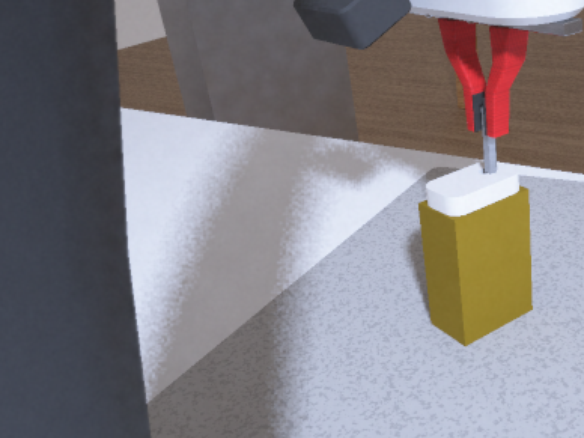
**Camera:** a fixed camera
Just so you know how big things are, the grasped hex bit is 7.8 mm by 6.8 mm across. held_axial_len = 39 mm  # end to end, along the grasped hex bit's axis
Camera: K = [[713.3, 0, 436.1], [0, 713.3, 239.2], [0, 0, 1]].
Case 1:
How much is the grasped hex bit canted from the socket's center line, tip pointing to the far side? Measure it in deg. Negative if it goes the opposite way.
0
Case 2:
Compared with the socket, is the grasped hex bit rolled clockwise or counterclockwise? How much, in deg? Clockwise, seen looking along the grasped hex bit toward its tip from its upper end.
Can't tell exactly from this view: somewhere between 35 degrees clockwise and 17 degrees counterclockwise. A closer look or another angle would help.
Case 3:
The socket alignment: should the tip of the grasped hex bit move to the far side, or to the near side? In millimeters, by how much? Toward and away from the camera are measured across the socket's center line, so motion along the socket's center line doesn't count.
Unclear from this view: somewhere between 6 mm to the near side and 4 mm to the far side. A closer look or another angle would help.
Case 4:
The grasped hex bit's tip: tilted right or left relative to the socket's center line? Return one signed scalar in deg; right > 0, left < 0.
0
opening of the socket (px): (484, 171)
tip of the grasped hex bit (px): (491, 171)
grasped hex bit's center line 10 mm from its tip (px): (490, 155)
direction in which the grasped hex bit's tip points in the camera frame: [0.09, 0.88, 0.46]
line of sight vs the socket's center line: 68 degrees
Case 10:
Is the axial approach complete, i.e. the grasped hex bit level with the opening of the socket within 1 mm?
yes
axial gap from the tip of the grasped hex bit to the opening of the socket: 0 mm
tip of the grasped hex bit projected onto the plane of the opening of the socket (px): (491, 171)
